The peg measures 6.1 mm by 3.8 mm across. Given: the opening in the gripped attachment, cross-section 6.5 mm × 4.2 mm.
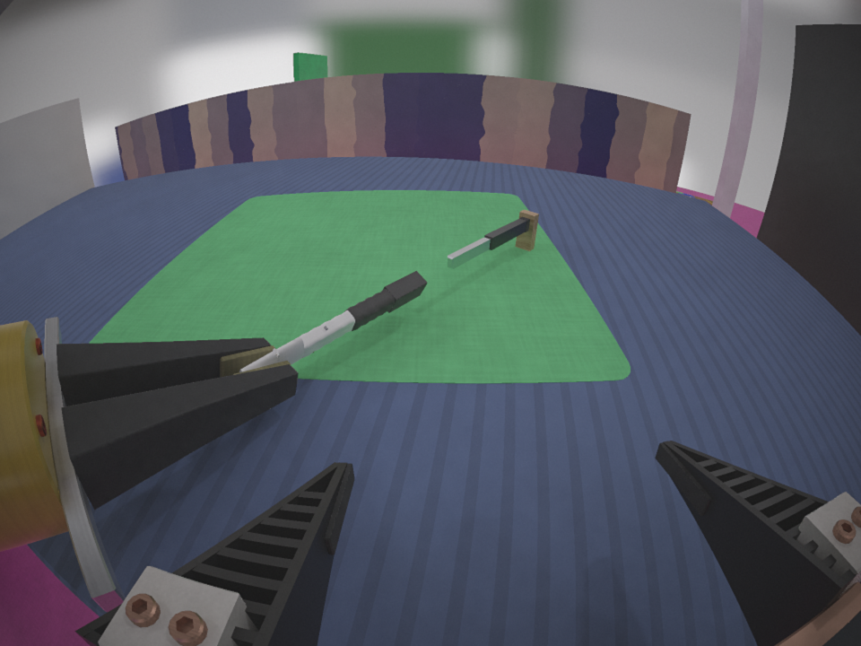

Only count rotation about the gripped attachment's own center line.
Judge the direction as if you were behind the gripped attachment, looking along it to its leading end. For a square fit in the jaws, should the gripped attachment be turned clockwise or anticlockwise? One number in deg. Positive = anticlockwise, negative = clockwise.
24

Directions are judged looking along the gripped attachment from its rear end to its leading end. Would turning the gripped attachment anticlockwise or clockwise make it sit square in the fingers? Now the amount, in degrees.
24° anticlockwise

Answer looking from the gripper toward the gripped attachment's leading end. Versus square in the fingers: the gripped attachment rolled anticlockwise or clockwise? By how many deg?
24° clockwise

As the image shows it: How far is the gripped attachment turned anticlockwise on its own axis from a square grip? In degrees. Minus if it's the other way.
-24

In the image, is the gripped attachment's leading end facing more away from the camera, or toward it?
Away
